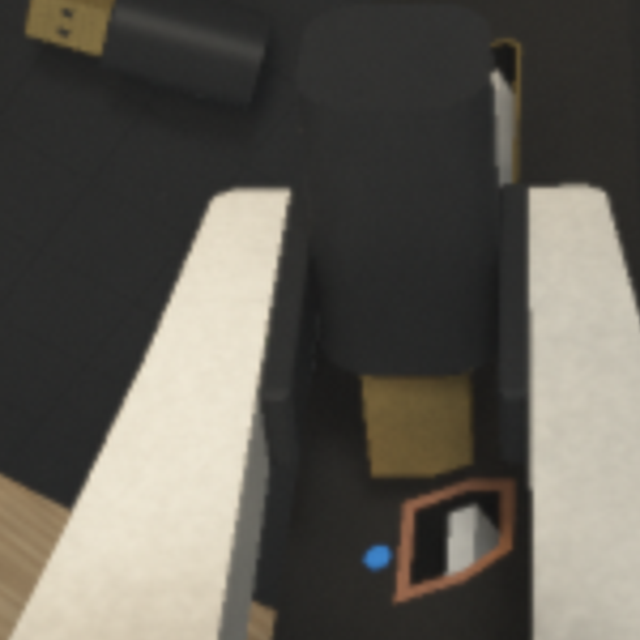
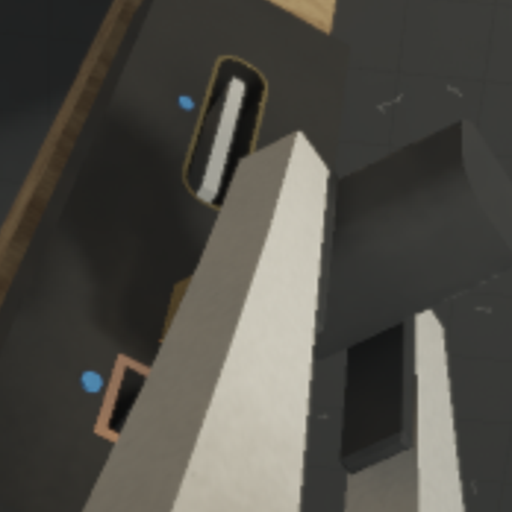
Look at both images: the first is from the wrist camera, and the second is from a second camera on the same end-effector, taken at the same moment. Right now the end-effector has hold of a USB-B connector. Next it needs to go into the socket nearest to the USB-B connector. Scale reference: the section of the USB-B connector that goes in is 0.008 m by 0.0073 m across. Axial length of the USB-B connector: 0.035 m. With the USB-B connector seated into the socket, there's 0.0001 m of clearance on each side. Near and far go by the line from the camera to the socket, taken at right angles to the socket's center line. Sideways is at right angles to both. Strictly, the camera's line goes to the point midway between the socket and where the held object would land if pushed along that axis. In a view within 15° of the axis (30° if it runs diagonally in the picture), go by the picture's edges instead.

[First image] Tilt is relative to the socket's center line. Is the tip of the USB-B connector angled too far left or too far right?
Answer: Too far left

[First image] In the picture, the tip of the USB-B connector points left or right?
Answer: left

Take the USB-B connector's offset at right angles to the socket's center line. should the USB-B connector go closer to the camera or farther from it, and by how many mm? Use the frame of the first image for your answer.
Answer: closer to the camera, 5 mm

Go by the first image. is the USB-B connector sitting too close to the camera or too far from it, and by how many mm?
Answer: too far from the camera, 5 mm

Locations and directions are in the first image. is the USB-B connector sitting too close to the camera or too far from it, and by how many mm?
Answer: too far from the camera, 5 mm

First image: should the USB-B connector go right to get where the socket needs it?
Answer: no

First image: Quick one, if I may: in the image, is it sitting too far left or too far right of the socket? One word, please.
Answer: right
